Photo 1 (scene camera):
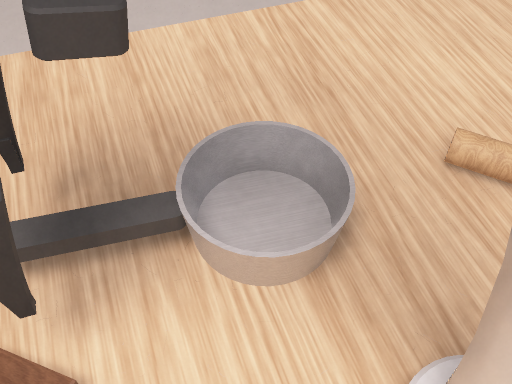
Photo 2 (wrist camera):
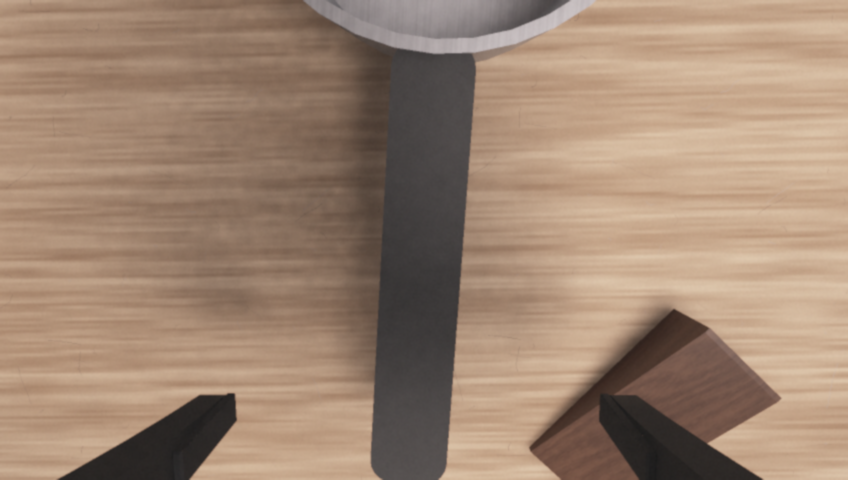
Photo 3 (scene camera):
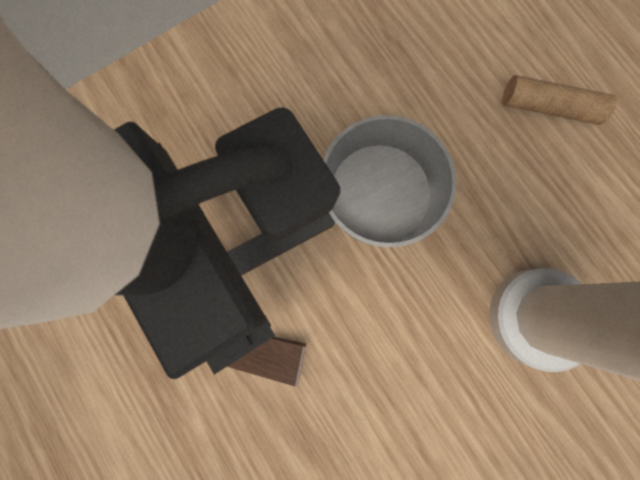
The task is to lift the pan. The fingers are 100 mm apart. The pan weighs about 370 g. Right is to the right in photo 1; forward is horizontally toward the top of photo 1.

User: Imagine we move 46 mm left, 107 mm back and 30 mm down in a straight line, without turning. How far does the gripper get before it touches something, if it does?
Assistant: All the way
